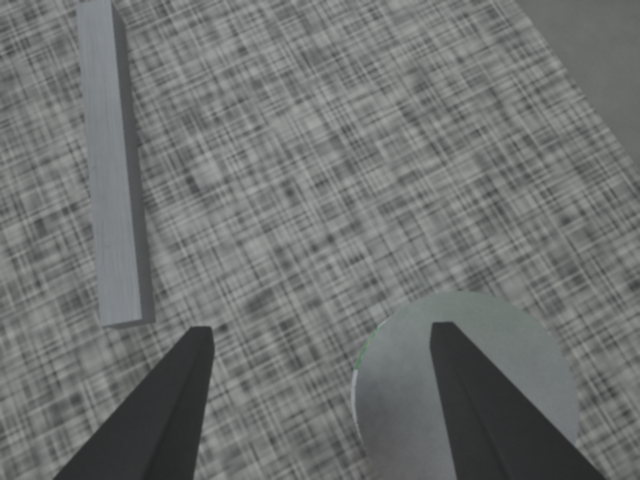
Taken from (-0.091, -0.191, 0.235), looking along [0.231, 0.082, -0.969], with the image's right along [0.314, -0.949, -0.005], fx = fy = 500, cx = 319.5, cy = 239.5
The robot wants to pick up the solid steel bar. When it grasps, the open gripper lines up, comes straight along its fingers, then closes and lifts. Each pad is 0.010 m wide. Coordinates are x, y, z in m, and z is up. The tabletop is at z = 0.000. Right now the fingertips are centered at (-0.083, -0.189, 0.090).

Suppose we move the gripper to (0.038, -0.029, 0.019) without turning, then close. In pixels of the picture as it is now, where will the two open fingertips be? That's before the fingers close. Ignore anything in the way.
(36, 14) and (159, 12)

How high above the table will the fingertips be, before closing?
0.019 m

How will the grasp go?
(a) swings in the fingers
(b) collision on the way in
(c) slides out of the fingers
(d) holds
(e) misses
a

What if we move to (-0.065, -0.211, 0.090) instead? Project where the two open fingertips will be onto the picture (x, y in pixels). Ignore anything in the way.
(306, 302) and (520, 298)
